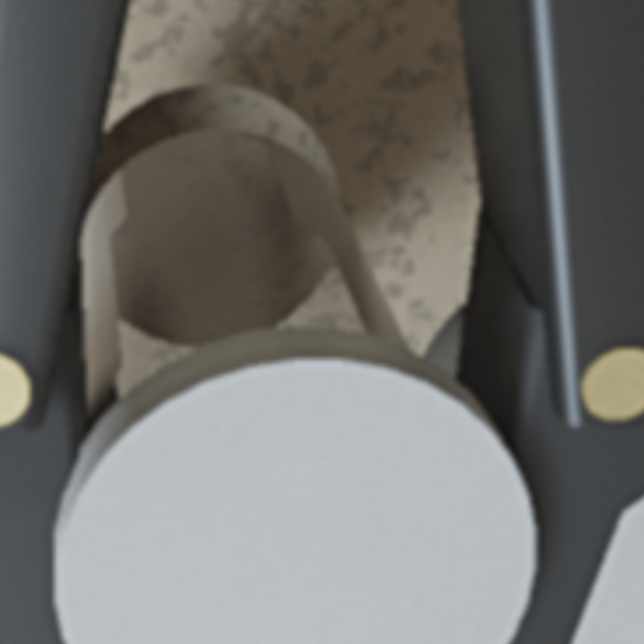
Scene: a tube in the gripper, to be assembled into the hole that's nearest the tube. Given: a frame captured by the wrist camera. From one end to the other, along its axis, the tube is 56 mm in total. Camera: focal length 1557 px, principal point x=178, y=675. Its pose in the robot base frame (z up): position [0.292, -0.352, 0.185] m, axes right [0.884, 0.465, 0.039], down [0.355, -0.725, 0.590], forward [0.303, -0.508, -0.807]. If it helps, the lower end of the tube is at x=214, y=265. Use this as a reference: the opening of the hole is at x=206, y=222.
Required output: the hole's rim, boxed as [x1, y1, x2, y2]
[72, 84, 340, 347]
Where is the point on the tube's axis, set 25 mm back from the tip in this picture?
x=243, y=379
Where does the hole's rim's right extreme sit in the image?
x=340, y=200
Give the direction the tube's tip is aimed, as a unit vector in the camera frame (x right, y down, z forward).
[-0.08, -0.58, 0.81]
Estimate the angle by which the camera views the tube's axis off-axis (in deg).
21
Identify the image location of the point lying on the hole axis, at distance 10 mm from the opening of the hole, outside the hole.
x=212, y=260
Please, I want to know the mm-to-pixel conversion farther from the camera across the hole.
9.8
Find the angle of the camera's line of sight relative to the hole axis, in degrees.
20
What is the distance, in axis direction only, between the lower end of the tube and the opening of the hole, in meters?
0.012
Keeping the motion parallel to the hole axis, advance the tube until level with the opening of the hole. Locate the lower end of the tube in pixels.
x=207, y=218
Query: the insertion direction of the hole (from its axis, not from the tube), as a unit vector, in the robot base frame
[0.00, 0.00, -1.00]
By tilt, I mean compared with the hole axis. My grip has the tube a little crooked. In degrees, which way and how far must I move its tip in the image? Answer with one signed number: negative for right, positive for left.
-2°
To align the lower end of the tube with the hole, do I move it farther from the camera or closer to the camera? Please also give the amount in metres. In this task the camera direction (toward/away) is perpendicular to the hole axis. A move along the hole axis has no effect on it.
0.000 m
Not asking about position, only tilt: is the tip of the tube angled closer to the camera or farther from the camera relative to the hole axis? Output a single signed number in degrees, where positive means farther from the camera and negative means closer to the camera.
0
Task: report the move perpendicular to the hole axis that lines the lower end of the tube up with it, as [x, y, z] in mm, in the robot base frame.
[0.1, -0.4, 0.0]
